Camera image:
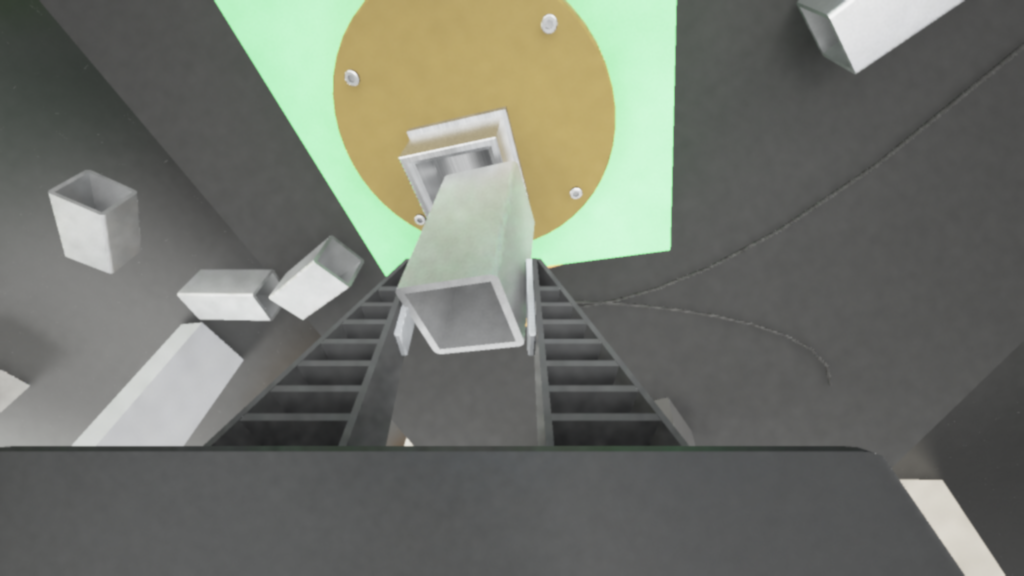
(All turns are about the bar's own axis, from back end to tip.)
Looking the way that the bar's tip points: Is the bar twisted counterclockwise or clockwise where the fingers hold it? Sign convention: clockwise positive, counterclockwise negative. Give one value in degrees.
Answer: -16
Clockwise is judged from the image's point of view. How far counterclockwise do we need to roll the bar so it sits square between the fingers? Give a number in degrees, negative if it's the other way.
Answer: -16
